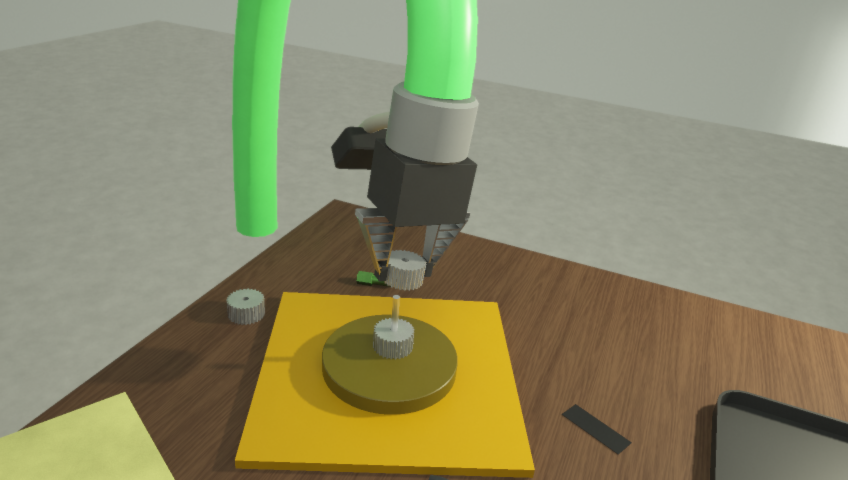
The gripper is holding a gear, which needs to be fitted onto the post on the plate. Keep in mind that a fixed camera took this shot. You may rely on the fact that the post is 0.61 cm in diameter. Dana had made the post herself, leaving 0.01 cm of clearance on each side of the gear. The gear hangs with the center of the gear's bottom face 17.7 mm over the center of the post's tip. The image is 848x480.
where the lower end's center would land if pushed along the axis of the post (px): [400, 296]
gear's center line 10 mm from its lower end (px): [403, 269]
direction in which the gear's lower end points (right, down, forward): [-0.17, 0.89, 0.43]
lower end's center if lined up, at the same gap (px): [397, 279]

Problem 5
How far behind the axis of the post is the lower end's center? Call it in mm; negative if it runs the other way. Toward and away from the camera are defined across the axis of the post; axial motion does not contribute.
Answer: +1.1

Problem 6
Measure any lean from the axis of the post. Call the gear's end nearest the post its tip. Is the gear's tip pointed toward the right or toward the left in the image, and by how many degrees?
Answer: Toward the left, 6°

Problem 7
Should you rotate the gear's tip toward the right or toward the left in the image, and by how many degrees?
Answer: Toward the right, 6°
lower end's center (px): [401, 279]
